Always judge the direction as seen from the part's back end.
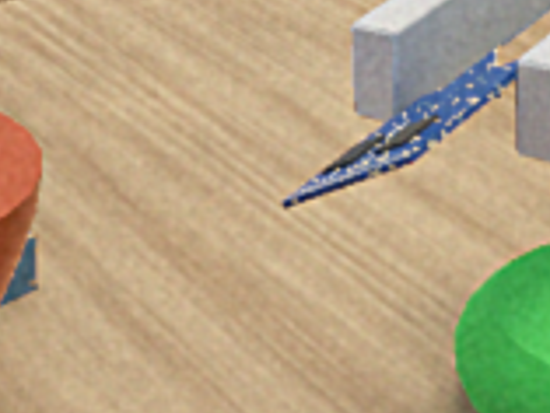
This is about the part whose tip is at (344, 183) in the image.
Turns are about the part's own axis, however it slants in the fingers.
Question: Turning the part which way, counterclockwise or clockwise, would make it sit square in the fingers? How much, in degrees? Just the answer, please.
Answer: Counterclockwise, 31°

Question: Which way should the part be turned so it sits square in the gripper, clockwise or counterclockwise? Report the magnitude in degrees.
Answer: Counterclockwise, 31°
